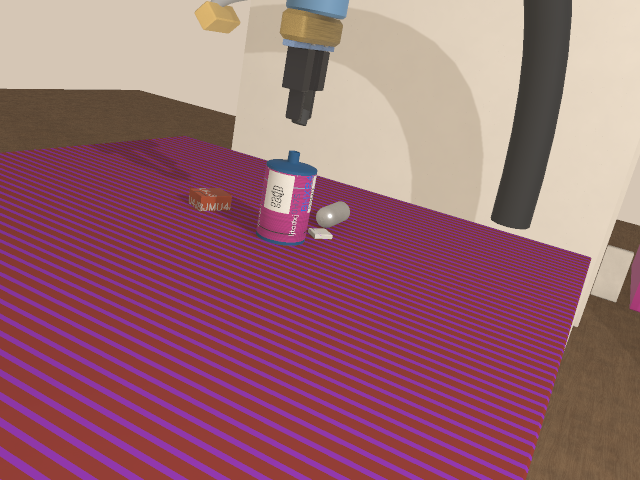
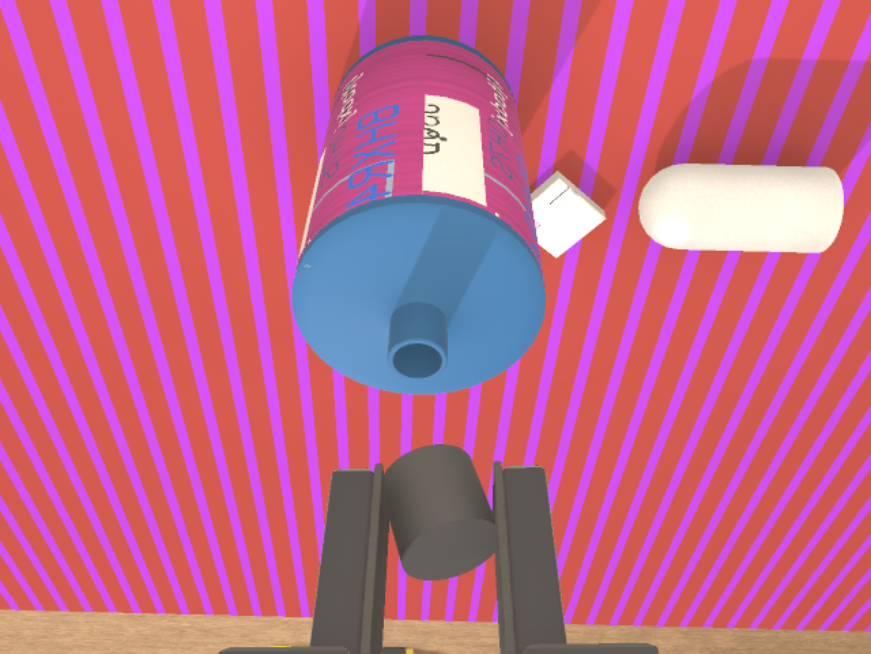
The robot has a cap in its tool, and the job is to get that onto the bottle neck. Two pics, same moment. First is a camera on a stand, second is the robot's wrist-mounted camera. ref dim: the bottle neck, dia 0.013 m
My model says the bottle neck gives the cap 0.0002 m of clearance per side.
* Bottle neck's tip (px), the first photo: (294, 151)
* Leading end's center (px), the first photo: (298, 123)
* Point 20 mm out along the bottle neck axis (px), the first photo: (297, 134)
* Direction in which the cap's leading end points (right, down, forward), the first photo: [-0.27, 0.96, 0.06]
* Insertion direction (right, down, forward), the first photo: [-0.18, 0.93, 0.32]
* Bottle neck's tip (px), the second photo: (417, 361)
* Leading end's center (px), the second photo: (426, 475)
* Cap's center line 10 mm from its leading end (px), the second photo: (441, 520)
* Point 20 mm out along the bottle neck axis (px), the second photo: (415, 434)
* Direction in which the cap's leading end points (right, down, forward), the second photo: [-0.27, -0.64, 0.72]
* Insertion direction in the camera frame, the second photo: [0.00, -0.68, 0.73]
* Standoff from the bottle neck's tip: 31.1 mm
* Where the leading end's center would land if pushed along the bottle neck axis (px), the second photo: (428, 354)
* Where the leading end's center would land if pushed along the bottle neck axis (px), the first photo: (294, 151)

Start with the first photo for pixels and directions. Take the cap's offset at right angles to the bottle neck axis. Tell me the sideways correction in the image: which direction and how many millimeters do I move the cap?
Right, 0.8 mm

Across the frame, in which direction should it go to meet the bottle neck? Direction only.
right

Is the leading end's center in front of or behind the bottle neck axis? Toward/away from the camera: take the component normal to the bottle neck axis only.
Behind

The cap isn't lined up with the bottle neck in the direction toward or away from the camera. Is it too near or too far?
Too far

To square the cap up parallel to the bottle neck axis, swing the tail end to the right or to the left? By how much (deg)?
6° left

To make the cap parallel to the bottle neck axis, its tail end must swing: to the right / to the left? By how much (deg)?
6° left

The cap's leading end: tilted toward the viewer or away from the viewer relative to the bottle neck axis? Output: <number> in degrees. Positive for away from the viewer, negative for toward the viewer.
-15

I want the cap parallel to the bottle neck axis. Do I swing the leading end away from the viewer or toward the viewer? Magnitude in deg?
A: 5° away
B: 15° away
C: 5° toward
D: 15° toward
B
